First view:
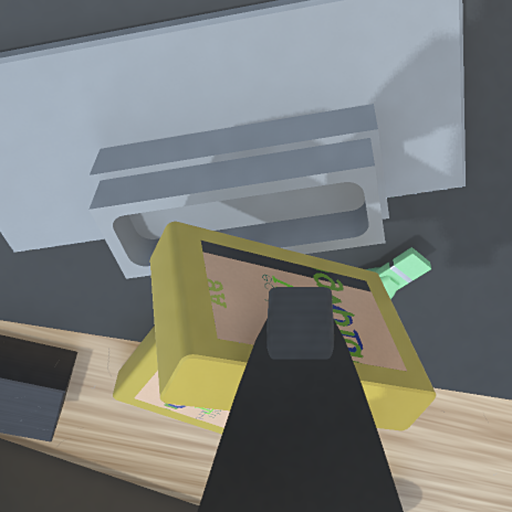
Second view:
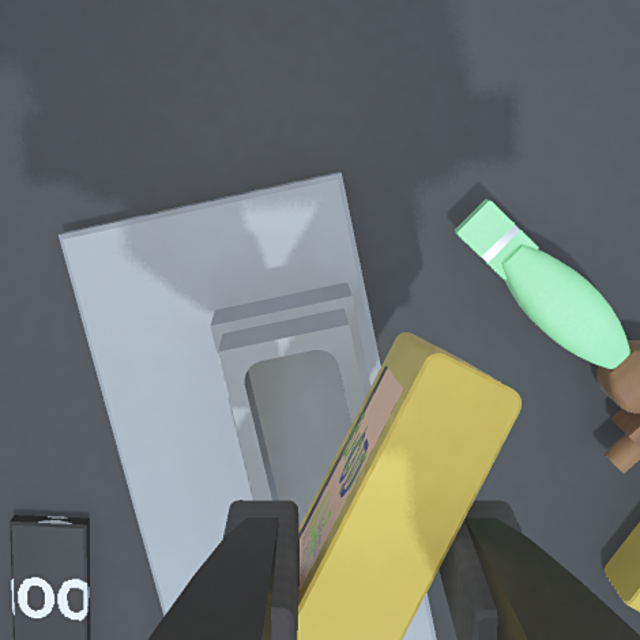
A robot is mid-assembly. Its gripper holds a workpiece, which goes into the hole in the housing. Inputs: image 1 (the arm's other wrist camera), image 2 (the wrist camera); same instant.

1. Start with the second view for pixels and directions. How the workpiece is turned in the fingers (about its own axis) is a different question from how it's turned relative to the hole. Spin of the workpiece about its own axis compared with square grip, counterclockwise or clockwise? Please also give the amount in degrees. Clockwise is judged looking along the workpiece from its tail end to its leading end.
28° clockwise
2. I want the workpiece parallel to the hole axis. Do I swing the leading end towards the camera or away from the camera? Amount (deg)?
13° towards
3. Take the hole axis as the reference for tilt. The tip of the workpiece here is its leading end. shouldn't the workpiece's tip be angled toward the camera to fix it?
yes
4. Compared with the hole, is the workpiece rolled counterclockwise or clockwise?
clockwise
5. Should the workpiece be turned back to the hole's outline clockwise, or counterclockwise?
counterclockwise
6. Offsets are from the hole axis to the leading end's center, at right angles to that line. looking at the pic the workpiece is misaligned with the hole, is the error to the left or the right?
to the right
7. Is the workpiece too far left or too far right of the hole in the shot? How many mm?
Right, 7.5 mm
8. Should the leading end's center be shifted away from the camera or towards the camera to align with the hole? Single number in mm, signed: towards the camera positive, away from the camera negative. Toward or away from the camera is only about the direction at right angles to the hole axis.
-6.6
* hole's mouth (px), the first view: (240, 226)
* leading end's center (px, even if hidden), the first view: (271, 268)
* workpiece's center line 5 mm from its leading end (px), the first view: (276, 282)
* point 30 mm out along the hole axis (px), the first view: (231, 324)
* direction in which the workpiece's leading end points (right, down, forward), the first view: [-0.23, -0.61, 0.76]
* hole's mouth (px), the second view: (321, 507)
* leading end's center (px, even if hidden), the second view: (361, 489)
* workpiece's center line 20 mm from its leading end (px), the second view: (368, 526)
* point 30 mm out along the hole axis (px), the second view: (332, 612)
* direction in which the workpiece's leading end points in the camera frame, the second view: [0.07, 0.03, 1.00]
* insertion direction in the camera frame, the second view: [0.02, -0.19, 0.98]
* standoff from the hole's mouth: 7.5 mm
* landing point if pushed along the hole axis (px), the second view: (357, 469)
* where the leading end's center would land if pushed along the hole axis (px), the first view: (272, 246)
